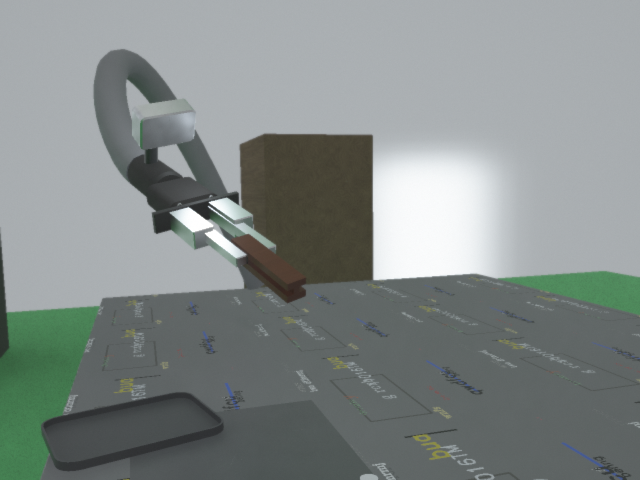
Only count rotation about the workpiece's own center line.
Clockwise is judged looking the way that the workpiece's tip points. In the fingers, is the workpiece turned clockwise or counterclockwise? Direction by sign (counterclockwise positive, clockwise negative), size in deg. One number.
0
